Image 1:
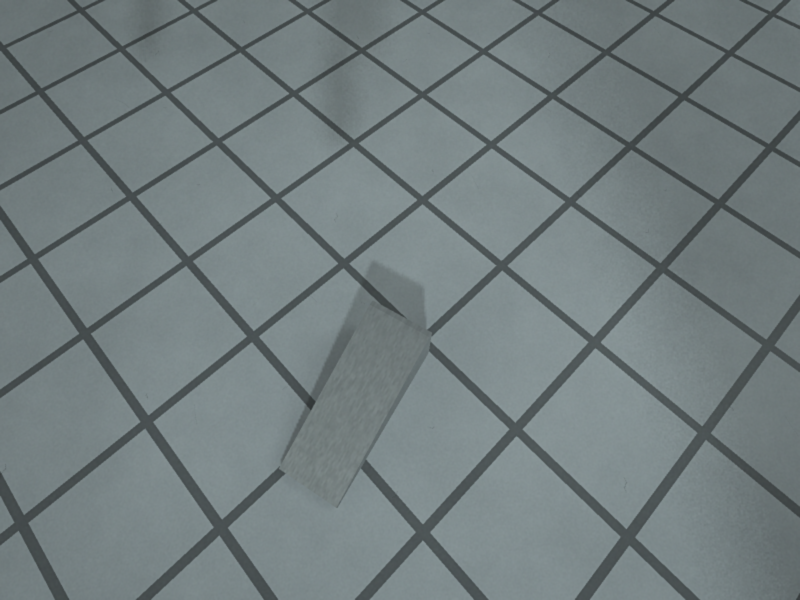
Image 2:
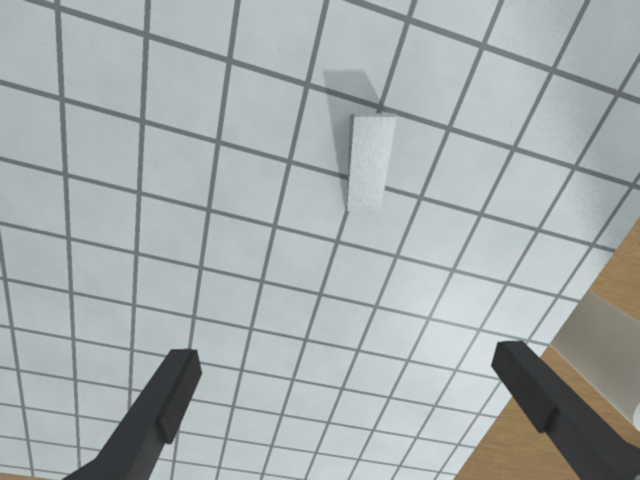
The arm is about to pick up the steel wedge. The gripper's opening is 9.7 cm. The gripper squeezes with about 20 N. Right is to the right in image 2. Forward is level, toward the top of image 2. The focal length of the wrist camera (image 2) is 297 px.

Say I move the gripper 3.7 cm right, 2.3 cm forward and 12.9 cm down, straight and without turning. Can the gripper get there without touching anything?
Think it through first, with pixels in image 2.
Path of the gripper's tip: (347, 357) to (381, 195)
Height above the table: 13.7 cm to 0.9 cm
Nothing is in the way.
Answer: Yes.
